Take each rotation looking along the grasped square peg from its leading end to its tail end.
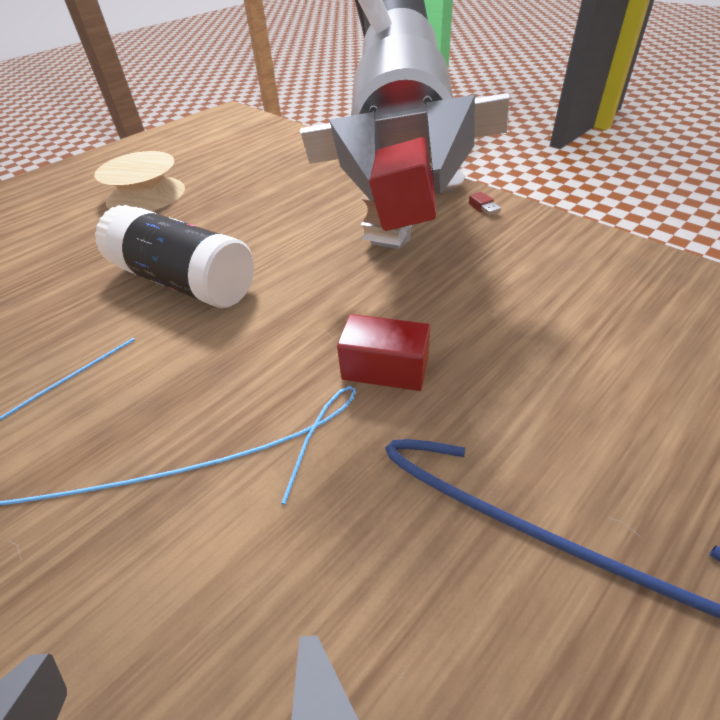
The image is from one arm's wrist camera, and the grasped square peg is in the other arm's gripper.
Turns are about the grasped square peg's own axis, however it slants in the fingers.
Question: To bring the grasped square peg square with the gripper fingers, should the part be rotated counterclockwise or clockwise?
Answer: clockwise
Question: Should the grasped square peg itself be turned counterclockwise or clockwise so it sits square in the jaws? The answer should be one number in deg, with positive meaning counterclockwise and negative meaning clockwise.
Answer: -7
